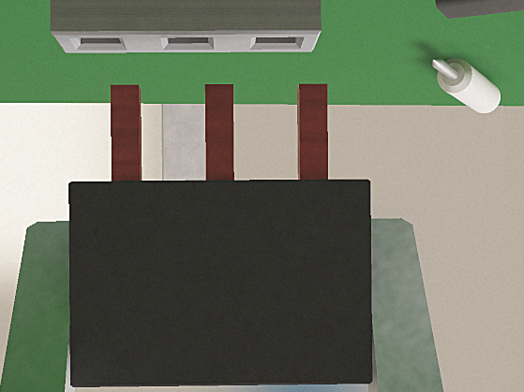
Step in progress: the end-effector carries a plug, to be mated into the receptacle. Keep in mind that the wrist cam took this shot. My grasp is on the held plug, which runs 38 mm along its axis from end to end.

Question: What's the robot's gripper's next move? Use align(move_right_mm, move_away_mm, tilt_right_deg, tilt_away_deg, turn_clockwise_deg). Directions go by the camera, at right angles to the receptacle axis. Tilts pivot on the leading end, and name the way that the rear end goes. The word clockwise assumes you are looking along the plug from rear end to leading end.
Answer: align(-4.1, 6.3, 0, 0, 0)
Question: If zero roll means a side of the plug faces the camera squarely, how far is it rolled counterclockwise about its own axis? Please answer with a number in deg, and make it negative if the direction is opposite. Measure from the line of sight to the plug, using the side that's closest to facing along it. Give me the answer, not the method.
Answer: 0
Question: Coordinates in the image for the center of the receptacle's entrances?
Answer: (187, 43)
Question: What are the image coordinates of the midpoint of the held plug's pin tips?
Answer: (219, 86)
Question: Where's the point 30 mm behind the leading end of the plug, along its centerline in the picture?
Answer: (221, 318)
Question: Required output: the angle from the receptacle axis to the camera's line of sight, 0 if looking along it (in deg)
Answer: 77°
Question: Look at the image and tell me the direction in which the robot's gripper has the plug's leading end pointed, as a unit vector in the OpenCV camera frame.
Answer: [-0.01, -1.00, 0.00]
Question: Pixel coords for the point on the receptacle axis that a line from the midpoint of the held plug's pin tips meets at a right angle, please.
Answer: (188, 95)
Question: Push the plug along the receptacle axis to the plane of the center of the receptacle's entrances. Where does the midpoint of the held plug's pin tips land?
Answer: (218, 32)
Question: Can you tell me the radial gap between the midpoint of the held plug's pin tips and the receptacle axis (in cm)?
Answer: 0.7 cm
